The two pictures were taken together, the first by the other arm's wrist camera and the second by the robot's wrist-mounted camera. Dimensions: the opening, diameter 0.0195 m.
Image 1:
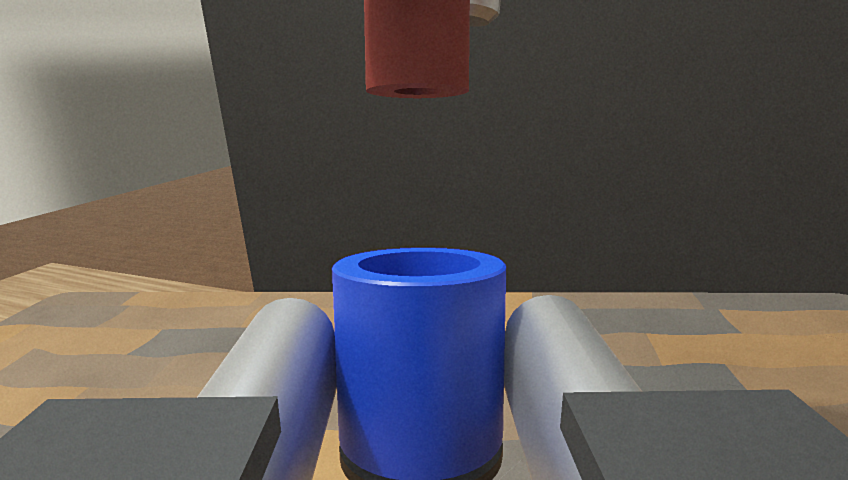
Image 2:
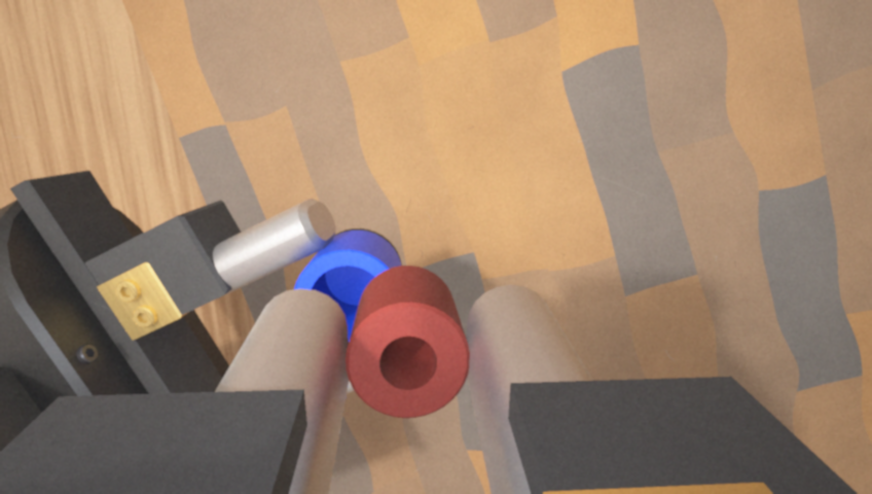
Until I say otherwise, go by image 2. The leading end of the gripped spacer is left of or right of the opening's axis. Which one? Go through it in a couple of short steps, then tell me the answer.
Leading end at (407, 312), opening at (347, 303)
Gap along the axis ≈ 28.7 mm
Pushed straight in, it lands at (406, 274)
Its miss has a component of 52.5 px right
Scale that way ≈ 3.99 px/mm
Offset = 52.5 / 3.99 = 13.2 mm
Answer: Right
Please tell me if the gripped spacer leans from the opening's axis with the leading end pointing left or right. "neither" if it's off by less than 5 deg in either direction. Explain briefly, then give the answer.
Leading end at (407, 312)
20 mm back along its center line: (408, 355)
If it were straight, that would be at (407, 354)
The difference has a component of 0.5 px right
At about 6.38 px/mm, that's 0.5 / 6.38 = 0.1 mm
Its tail end leans asin(0.1 / 20) = 0° that way
Answer: neither
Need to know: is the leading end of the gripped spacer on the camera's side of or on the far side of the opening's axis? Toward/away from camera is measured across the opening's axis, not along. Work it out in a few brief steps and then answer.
Image 2: leading end at (407, 312), opening at (347, 303)
Image 1: leading end at (417, 91), opening at (419, 262)
Let g be the gap along the axis, d the offset away from image 2's camera, and s the offset to the right in image 2
s ≈ 13.2 mm
In image 2 it looks -1.9 mm out along the axis: 0.33 g + 0.93 d - 0.15 s = -1.9
In image 1 it looks 31.4 mm out along the axis: 0.98 g - 0.12 d + 0.16 s = 31.4
Solving: g = 28.7 mm, d = -10.1 mm
Answer: Camera's side
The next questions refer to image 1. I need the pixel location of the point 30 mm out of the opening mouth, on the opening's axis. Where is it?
(417, 66)
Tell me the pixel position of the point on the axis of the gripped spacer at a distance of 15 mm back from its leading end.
(417, 4)
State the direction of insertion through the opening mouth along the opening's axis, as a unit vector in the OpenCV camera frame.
[0.01, 0.99, 0.16]
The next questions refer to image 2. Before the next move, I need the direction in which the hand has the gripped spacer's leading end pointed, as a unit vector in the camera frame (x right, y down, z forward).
[-0.07, -0.21, 0.98]
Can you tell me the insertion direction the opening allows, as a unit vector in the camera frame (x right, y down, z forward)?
[-0.06, -0.20, 0.98]
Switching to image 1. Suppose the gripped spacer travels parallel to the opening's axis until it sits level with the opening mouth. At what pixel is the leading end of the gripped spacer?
(419, 245)
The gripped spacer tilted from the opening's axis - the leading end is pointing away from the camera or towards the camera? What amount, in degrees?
0 deg
